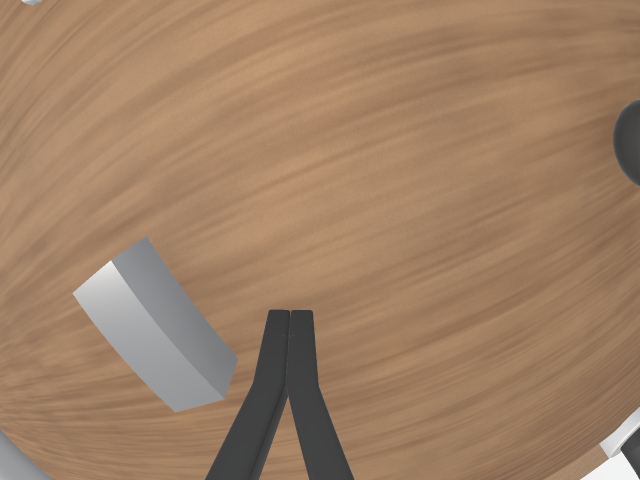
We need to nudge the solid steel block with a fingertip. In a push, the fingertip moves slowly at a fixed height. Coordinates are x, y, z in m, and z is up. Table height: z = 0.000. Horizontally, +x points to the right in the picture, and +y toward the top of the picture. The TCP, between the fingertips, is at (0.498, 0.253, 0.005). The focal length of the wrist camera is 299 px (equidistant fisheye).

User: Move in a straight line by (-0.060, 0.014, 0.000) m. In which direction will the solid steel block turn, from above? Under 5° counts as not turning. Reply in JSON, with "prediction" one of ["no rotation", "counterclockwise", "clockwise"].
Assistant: {"prediction": "counterclockwise"}

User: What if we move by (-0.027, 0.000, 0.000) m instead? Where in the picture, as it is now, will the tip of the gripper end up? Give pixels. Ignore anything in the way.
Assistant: (218, 317)
